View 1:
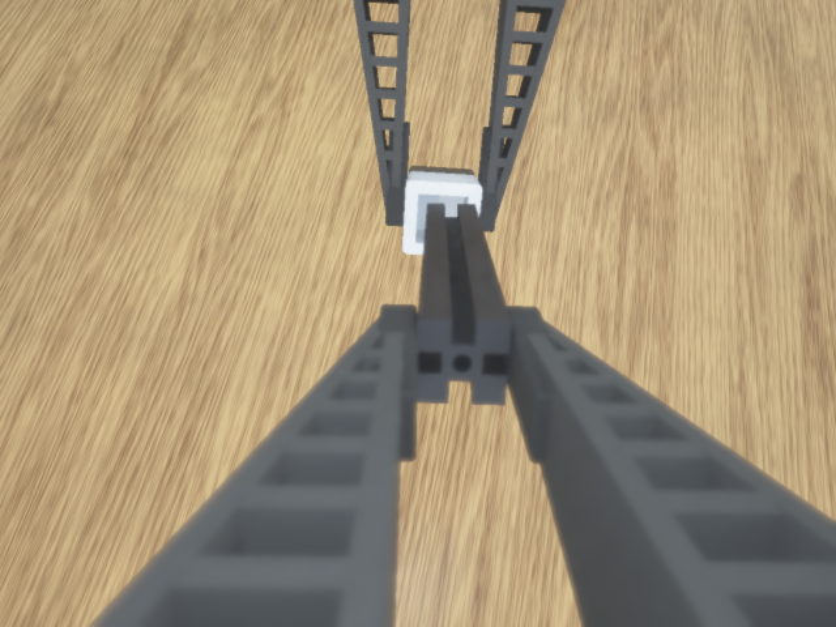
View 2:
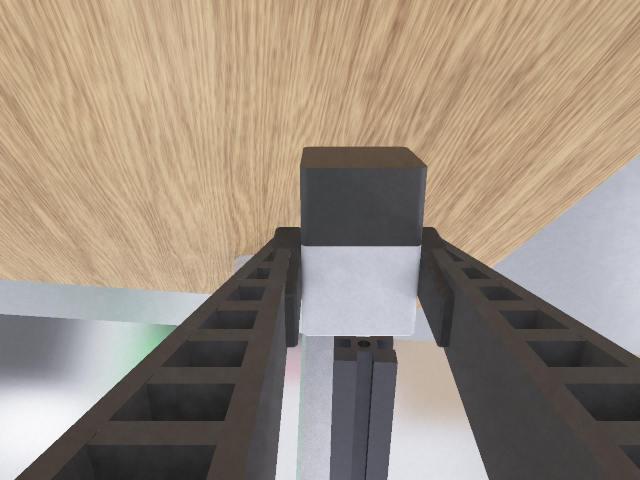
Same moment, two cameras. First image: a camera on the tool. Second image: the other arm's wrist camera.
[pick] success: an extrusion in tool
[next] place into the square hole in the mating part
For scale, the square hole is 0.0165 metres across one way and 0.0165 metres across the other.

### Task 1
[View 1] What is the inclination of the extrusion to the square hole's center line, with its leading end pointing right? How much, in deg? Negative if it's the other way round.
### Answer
1

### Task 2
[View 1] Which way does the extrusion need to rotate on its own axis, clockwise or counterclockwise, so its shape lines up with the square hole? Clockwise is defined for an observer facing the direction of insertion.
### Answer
clockwise

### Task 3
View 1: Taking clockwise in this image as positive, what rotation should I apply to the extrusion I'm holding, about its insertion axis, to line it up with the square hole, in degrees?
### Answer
+3°

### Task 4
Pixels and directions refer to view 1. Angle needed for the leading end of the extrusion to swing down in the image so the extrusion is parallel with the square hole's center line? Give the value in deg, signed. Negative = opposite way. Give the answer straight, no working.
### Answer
0

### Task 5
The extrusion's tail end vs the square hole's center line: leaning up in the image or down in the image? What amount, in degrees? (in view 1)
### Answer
0°

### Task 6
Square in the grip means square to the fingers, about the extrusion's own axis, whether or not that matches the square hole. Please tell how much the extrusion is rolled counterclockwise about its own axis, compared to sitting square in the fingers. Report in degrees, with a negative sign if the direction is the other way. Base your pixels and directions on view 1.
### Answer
0

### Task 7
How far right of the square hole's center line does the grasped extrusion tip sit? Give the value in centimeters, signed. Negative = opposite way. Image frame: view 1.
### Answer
0.25

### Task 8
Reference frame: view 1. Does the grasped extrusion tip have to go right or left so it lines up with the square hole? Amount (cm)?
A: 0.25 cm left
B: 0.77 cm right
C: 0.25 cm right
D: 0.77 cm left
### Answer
A
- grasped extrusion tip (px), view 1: (450, 227)
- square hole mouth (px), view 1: (441, 220)
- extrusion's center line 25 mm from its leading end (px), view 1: (452, 247)
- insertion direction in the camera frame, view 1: [0.01, -0.36, 0.93]
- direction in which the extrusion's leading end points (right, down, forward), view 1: [0.03, -0.35, 0.93]
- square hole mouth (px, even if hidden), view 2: (354, 309)
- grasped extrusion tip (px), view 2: (364, 343)
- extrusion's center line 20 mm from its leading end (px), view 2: (360, 409)
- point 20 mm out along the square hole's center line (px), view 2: (352, 378)
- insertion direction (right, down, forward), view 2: [0.00, -0.94, -0.35]
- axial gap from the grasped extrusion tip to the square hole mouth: 0.96 cm
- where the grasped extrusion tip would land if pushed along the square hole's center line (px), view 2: (365, 309)
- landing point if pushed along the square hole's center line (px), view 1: (449, 220)
